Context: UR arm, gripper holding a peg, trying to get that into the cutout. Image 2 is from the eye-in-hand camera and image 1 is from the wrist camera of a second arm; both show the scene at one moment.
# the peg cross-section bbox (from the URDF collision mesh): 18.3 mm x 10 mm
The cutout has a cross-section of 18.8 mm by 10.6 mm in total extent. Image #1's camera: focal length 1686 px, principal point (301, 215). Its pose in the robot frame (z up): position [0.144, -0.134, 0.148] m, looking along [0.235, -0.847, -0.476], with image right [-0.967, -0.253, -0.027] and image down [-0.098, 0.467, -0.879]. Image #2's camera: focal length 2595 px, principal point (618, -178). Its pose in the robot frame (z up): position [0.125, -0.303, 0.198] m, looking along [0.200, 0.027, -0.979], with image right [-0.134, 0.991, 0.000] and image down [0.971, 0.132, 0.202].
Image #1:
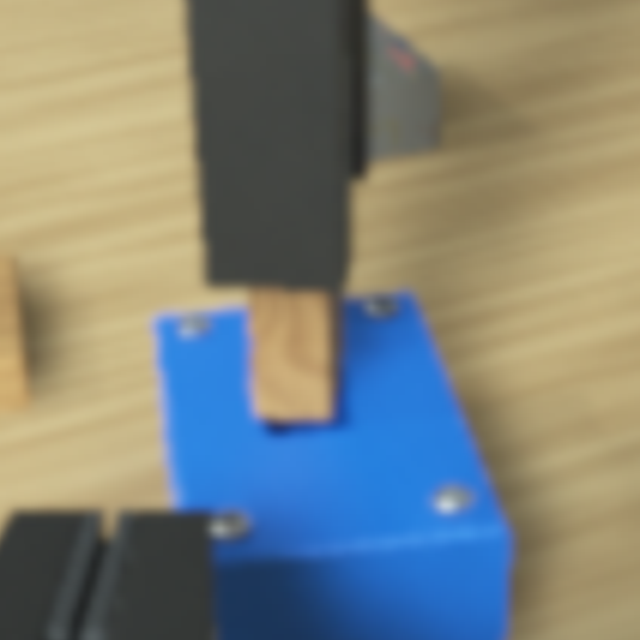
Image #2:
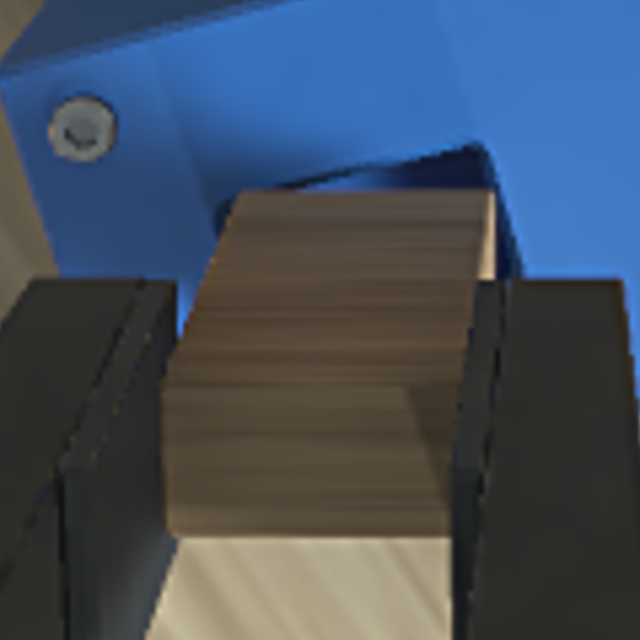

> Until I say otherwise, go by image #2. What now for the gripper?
Twist the peg 15 degrees anticlockwise, as seen from its tail end. Then push it straight in.
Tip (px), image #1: (300, 380)
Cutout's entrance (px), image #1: (301, 387)
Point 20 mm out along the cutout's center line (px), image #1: (297, 256)
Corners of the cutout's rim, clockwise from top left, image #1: (253, 353), (329, 345), (353, 423), (270, 432)
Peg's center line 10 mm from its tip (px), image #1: (298, 316)
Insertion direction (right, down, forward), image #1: [0.03, 0.88, 0.48]
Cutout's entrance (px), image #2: (368, 248)
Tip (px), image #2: (367, 255)
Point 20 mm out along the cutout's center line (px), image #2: (339, 361)
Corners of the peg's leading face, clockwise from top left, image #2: (237, 188), (495, 188), (496, 321), (241, 321)
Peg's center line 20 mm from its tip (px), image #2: (337, 370)
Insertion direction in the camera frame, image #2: [0.00, -0.20, 0.98]
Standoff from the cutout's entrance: 1.2 mm
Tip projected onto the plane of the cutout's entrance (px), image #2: (369, 249)
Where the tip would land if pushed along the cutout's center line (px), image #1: (300, 387)
